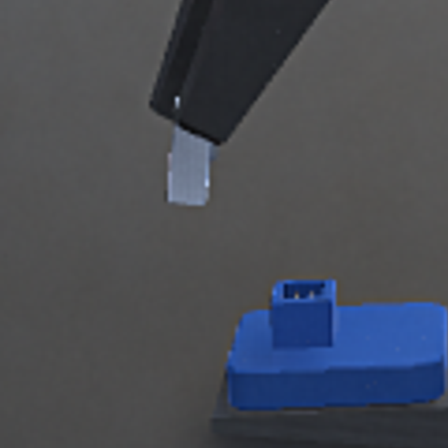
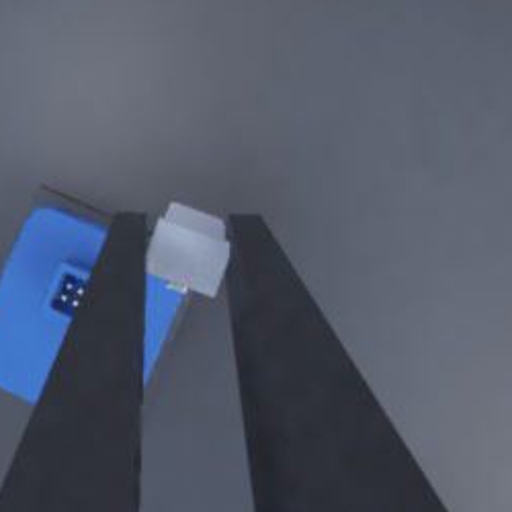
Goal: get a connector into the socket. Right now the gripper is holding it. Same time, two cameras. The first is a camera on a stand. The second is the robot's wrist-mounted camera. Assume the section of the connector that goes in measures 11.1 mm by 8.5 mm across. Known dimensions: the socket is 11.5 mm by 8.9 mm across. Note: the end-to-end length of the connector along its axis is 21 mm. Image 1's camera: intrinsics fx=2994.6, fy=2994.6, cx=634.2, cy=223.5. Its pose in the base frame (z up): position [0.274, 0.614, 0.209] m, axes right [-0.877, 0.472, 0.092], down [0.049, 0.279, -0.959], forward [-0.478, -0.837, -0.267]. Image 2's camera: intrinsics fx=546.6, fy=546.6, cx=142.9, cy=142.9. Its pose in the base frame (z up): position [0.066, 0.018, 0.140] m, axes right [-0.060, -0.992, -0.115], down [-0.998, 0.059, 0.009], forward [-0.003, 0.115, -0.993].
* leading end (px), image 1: (186, 198)
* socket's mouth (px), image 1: (302, 290)
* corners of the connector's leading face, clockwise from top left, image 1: (168, 189), (207, 193), (205, 206), (165, 202)
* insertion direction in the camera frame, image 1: [0.03, 0.96, 0.27]
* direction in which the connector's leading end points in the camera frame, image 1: [-0.14, 0.96, 0.25]
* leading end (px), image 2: (190, 230)
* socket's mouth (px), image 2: (78, 299)
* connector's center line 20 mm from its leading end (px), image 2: (186, 256)
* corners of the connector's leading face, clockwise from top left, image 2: (171, 201), (224, 220), (210, 260), (157, 240)
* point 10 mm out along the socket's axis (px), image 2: (70, 307)
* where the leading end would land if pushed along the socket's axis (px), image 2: (189, 226)
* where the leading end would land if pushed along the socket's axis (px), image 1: (192, 272)
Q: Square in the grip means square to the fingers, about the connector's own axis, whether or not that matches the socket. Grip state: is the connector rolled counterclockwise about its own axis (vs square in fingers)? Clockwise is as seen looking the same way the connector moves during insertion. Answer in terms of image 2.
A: no
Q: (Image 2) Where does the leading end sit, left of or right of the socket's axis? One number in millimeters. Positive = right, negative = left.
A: 25.4
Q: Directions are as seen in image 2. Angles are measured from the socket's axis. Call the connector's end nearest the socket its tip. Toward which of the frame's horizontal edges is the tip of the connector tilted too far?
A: Toward the top edge
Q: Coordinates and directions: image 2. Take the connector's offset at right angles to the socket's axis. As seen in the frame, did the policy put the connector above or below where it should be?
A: Above
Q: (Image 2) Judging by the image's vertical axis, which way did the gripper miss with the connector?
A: Up
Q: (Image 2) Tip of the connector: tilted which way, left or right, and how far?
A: 3° to the right
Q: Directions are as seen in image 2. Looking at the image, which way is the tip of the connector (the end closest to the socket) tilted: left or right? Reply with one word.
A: right
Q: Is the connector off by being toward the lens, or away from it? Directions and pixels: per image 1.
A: Away from the lens, 19.4 mm.
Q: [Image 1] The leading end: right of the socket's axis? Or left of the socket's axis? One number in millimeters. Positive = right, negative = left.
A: -23.3
